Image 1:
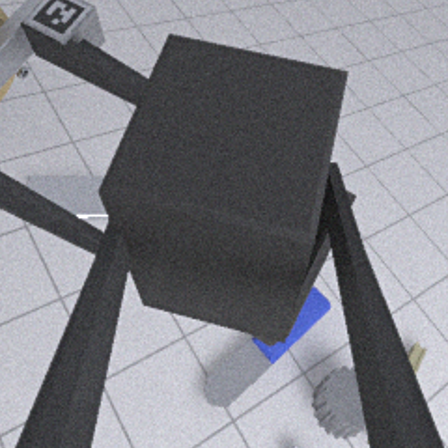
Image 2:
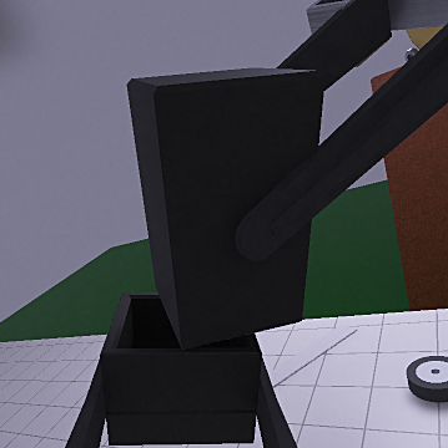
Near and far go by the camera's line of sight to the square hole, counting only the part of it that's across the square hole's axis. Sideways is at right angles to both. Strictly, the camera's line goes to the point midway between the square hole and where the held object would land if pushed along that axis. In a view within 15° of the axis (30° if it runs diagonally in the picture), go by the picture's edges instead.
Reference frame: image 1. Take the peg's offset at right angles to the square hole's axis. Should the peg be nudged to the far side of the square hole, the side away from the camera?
Yes
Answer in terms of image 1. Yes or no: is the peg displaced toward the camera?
Yes
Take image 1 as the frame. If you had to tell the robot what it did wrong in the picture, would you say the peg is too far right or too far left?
I'd say it's too far left.
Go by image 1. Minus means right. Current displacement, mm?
1.6 mm
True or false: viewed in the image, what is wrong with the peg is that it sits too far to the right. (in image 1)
False
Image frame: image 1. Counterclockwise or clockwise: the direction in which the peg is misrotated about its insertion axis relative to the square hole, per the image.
counterclockwise
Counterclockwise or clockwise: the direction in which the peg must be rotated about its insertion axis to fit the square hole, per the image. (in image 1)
clockwise
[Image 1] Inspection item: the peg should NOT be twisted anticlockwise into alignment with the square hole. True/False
True
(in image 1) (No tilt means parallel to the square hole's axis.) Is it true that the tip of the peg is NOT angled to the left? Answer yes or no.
yes
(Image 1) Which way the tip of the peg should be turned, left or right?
It should be turned to the left.
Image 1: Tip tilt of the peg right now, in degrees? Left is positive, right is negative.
-8°
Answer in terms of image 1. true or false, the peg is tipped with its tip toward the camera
true
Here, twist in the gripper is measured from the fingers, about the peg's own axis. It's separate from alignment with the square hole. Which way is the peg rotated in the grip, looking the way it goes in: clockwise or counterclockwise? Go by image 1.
clockwise
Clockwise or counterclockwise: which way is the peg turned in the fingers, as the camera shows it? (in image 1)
clockwise
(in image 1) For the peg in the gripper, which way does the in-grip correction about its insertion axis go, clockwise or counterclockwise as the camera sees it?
counterclockwise
